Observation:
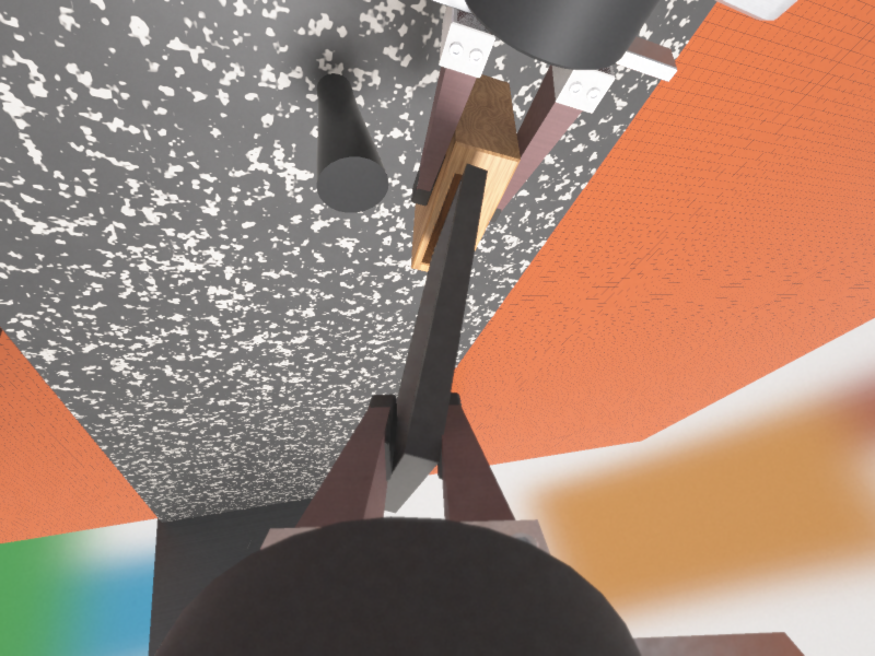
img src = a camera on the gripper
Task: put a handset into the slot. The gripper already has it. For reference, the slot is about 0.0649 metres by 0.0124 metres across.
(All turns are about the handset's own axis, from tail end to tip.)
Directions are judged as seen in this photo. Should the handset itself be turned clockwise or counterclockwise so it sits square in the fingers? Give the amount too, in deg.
Counterclockwise, 15 deg
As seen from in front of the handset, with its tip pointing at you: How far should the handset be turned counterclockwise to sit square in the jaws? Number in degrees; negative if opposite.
-15
